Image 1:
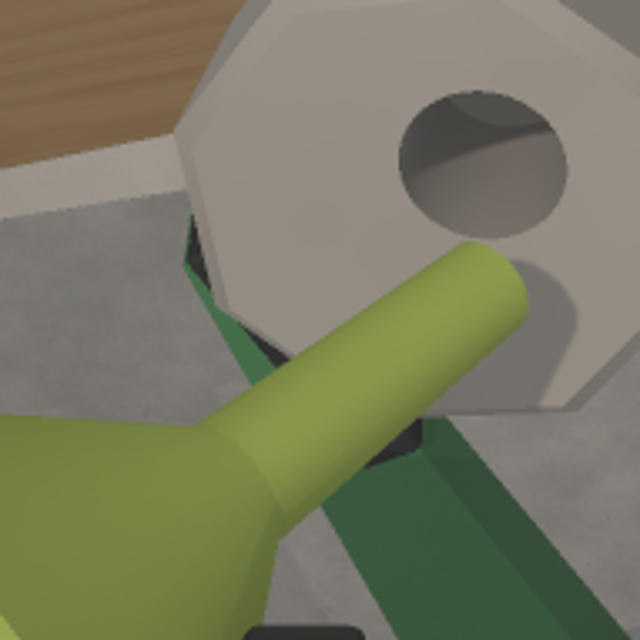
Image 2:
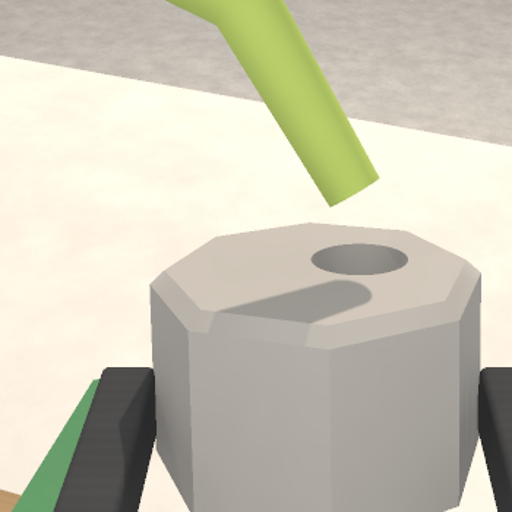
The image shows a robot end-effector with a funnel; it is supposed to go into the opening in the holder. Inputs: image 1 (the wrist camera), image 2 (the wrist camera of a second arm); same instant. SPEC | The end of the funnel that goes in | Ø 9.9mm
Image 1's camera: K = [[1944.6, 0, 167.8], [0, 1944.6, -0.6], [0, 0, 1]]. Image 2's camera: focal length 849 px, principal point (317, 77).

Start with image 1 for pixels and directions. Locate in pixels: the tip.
(487, 286)
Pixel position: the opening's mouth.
(482, 166)
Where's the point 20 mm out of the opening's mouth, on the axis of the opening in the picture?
(452, 295)
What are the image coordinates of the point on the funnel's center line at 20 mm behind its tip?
(319, 417)
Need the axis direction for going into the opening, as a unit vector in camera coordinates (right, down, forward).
[0.25, -0.40, 0.88]
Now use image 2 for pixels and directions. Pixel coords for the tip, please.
(354, 192)
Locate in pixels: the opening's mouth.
(359, 258)
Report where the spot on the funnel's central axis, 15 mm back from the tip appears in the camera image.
(299, 97)
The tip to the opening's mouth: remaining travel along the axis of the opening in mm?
11 mm
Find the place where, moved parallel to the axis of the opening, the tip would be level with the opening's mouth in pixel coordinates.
(355, 270)
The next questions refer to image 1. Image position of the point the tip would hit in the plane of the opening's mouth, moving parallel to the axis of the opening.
(501, 216)
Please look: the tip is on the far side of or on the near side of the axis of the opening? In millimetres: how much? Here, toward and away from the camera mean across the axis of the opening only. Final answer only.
4 mm to the far side
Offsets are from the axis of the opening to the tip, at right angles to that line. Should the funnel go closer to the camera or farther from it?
Closer
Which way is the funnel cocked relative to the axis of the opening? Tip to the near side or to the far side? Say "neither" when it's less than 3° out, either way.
Near side
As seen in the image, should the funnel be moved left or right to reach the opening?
Left
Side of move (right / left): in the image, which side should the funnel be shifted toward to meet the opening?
Left
